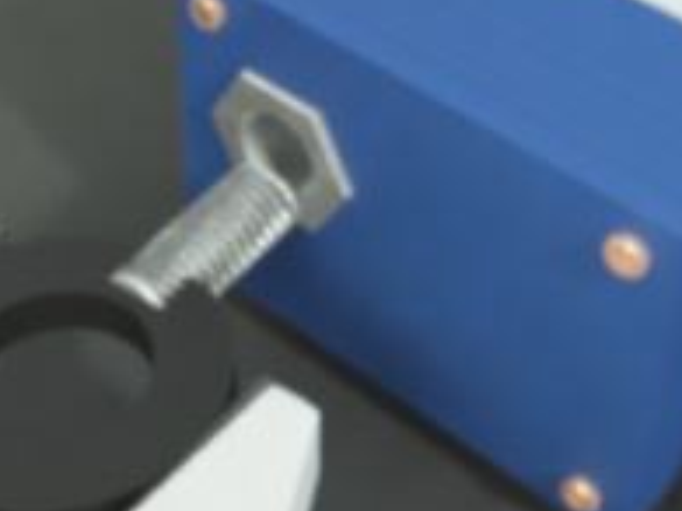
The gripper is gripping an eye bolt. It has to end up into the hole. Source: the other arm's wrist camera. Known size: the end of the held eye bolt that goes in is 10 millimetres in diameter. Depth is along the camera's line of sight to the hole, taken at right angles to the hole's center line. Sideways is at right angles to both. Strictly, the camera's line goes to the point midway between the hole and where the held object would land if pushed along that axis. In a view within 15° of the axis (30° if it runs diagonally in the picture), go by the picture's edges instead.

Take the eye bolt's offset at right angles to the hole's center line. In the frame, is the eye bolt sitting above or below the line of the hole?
Below
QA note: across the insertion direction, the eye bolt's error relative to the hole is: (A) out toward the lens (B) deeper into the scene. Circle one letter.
B
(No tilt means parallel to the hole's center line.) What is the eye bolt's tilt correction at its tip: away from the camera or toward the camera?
The tip needs 3° toward the camera.
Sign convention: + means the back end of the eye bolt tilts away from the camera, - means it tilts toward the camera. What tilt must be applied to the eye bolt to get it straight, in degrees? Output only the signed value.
+3
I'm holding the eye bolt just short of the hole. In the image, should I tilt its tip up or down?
Down
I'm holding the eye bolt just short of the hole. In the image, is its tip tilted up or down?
Up
